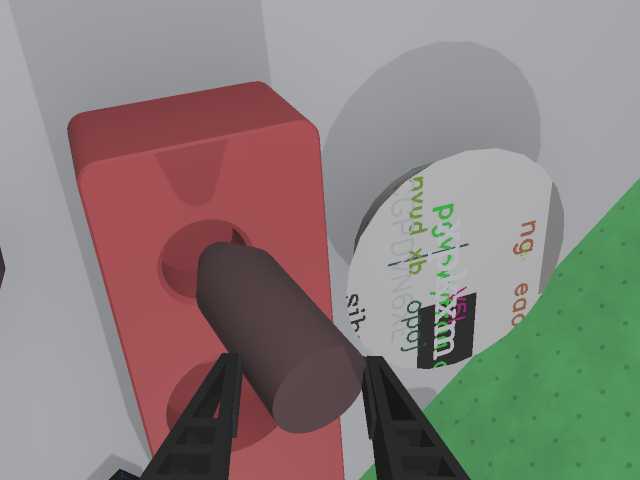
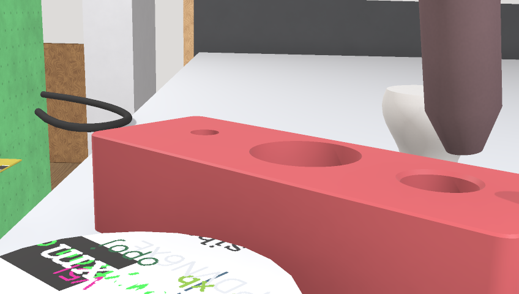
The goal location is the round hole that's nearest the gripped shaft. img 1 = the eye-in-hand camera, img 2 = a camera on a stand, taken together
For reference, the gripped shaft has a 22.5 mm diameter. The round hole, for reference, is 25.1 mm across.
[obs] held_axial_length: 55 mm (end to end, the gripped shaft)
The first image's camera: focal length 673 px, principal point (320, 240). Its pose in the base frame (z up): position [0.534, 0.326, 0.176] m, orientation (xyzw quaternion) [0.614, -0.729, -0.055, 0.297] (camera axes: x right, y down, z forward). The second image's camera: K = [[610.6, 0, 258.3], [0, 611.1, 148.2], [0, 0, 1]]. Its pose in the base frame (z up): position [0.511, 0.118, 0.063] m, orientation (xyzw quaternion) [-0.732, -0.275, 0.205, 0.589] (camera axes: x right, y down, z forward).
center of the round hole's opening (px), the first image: (207, 263)
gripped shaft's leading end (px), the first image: (217, 259)
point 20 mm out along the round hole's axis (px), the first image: (224, 300)
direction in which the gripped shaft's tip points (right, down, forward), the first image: [-0.50, -0.47, 0.73]
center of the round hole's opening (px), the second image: (439, 180)
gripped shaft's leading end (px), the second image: (464, 149)
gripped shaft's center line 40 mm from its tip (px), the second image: (459, 19)
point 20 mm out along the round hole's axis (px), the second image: (445, 119)
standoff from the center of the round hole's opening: 12 mm
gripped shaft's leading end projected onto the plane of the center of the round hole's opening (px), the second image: (460, 185)
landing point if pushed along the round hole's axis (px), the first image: (207, 240)
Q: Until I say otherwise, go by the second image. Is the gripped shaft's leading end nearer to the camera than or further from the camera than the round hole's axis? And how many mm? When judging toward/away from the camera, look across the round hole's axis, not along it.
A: nearer, 4 mm
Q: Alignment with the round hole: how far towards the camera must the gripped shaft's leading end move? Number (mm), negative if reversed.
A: -4
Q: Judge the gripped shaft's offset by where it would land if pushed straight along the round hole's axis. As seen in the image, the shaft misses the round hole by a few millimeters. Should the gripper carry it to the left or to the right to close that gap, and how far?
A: To the left, 7 mm
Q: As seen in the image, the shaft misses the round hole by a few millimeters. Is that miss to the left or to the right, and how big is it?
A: To the right, 7 mm
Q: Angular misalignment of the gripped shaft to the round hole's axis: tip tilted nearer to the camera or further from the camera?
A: further
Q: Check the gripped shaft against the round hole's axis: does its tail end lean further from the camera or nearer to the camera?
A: nearer
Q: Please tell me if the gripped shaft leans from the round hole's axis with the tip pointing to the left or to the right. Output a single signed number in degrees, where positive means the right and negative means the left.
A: 7
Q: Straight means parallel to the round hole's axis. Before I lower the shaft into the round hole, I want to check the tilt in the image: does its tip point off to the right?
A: Yes
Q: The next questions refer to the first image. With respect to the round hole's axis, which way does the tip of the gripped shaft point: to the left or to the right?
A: left
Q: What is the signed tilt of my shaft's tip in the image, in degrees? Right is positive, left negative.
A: -7°
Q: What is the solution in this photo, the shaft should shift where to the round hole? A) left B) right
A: A
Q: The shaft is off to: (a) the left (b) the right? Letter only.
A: b
